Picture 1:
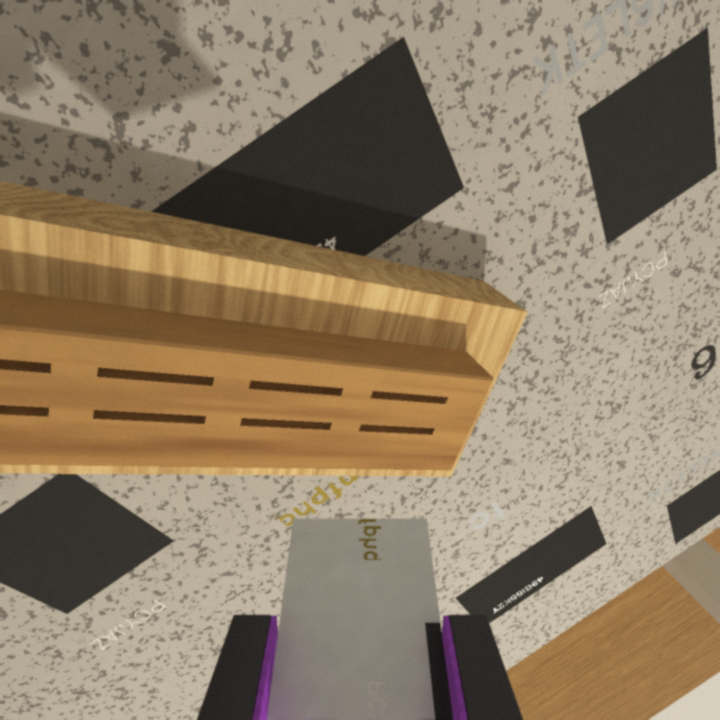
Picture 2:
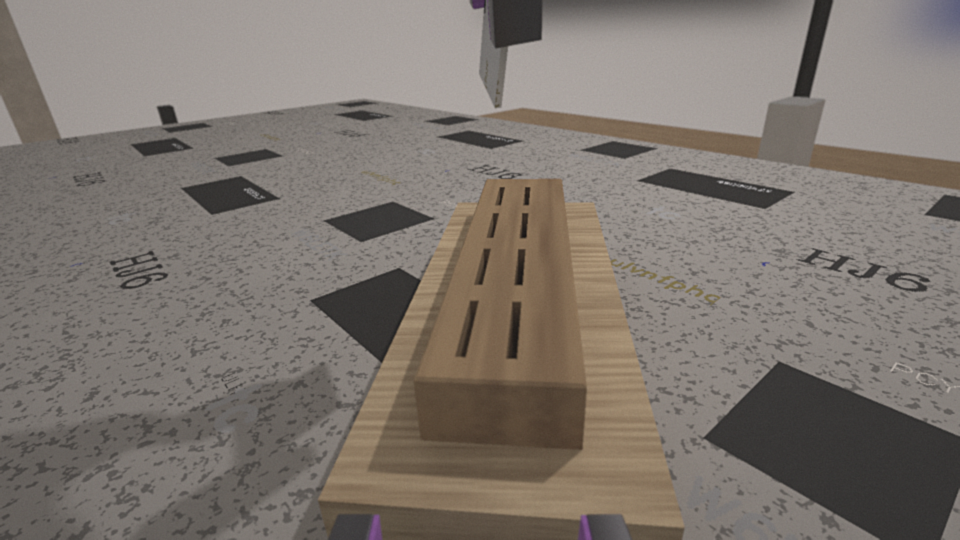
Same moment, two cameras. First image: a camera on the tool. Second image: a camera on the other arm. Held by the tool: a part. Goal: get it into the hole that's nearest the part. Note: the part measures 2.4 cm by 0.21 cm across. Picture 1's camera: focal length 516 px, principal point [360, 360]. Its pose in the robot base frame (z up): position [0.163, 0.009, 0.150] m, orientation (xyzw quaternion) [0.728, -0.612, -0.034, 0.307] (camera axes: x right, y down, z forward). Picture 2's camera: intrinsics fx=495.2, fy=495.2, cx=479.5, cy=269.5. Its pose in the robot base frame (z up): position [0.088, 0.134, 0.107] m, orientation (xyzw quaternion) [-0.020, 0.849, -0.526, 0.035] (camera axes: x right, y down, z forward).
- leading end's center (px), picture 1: [360, 521]
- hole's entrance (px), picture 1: [297, 388]
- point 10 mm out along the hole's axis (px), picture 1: [307, 411]
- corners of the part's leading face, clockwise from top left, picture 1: [293, 517], [426, 517], [425, 525], [294, 525]
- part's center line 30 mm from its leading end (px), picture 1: [360, 706]
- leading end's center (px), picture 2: [489, 90]
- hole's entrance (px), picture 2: [493, 224]
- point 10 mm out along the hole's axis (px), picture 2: [492, 197]
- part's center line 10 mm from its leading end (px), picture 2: [492, 58]
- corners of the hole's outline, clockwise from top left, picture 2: [492, 213], [499, 213], [493, 238], [486, 238]
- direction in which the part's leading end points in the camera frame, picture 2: [-0.08, 0.71, 0.70]
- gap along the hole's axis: 45 mm
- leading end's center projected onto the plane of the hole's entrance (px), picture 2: [493, 223]
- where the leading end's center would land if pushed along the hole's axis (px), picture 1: [301, 388]
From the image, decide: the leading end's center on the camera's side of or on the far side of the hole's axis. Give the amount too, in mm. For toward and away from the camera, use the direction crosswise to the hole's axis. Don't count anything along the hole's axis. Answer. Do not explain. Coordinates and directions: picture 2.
far side, 1 mm
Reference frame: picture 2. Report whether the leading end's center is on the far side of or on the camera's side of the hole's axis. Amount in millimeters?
far side, 1 mm
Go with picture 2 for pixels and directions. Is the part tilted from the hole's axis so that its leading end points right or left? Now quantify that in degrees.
left, 7°
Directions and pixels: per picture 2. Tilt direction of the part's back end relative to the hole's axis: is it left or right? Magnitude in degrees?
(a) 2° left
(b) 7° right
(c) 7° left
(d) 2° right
b
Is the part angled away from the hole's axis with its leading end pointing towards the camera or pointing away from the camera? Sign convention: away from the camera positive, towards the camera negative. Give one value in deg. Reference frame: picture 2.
18
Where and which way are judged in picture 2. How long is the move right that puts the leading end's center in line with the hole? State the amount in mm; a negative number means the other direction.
0
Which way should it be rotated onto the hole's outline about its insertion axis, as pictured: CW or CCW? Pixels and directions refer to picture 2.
CW
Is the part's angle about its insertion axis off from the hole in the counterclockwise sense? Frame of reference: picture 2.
Yes.
